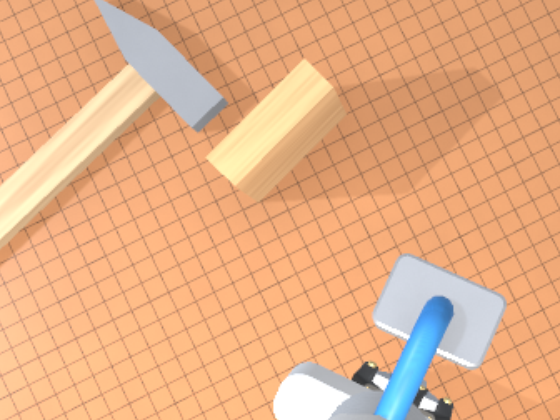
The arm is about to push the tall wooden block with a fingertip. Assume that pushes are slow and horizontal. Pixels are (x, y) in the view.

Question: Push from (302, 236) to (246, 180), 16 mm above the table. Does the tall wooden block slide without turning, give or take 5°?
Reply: No
